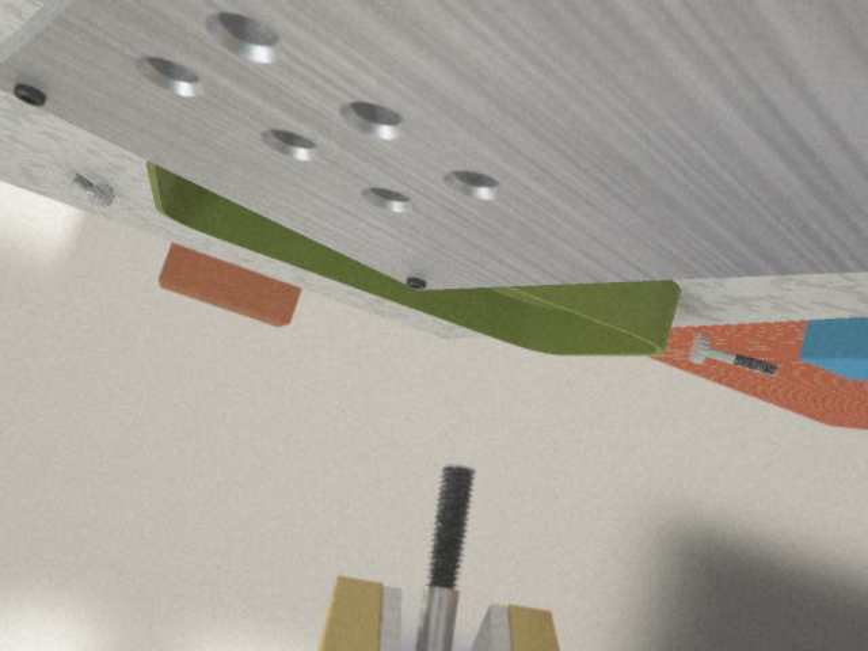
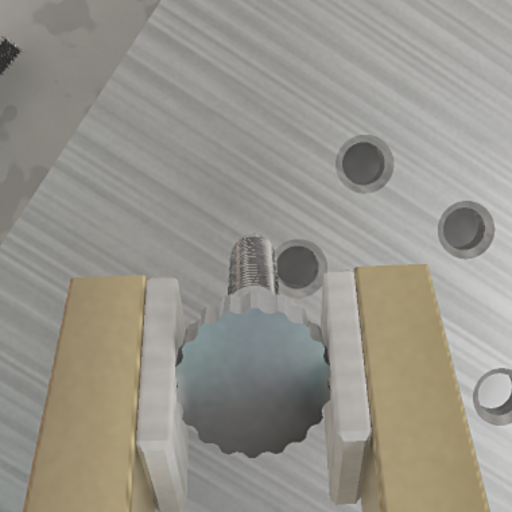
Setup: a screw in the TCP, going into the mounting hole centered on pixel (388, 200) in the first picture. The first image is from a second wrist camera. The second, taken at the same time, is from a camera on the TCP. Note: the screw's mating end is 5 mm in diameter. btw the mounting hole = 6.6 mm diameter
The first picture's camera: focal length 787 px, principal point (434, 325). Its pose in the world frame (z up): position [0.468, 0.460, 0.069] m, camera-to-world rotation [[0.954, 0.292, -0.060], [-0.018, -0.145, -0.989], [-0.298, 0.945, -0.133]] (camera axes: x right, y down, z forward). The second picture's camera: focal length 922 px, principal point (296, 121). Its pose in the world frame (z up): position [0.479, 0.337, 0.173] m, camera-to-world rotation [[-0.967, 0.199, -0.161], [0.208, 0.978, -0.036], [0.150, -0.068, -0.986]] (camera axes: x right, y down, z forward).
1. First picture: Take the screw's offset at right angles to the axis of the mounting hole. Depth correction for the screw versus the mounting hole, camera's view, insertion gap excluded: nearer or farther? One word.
farther

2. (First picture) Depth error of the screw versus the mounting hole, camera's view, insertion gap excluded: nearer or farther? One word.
nearer

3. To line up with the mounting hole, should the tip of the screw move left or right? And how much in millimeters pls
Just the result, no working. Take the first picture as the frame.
Left, 19.6 mm

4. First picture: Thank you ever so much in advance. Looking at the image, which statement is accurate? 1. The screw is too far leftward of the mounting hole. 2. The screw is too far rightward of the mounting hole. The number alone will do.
2

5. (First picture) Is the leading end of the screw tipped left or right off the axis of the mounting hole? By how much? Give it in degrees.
Left, 4.0°

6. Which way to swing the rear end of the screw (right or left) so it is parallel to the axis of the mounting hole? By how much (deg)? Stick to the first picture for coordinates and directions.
Left, 4.0°

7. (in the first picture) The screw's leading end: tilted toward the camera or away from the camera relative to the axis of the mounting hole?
Away

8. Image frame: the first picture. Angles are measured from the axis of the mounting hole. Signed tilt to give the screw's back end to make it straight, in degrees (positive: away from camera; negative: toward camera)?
+8.0°
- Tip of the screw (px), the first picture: (459, 467)
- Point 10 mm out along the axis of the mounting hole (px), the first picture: (373, 259)
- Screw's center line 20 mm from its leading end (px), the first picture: (437, 616)
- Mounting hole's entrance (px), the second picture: (364, 164)
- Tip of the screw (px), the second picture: (253, 255)
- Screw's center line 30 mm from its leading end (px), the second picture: (253, 375)
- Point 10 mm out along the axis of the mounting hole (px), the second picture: (377, 168)
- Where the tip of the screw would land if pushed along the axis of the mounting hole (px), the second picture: (240, 214)
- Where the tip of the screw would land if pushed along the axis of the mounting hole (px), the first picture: (515, 220)
